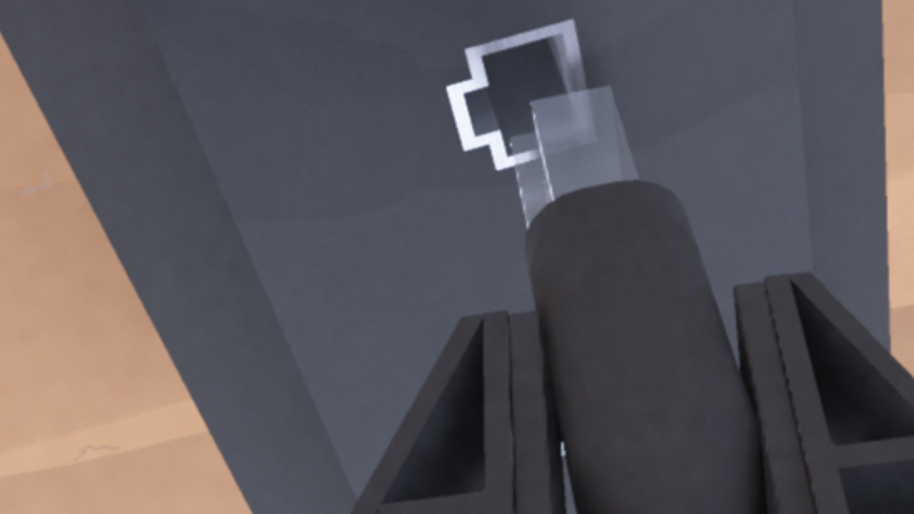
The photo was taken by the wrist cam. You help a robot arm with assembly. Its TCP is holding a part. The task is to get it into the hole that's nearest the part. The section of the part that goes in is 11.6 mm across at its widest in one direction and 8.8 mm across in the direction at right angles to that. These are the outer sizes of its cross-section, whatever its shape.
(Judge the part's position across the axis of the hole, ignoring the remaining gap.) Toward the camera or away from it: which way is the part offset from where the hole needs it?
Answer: Away
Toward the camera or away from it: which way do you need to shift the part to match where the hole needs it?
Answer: Toward
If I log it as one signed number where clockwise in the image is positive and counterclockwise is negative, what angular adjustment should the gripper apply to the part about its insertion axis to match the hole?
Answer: -3°
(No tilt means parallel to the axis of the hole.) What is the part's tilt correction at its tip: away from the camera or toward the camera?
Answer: The tip needs 5° toward the camera.
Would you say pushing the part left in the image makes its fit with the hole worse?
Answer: No
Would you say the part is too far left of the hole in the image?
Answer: No
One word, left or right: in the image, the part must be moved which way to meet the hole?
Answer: left
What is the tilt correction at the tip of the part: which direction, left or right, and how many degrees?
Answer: Left, 4°
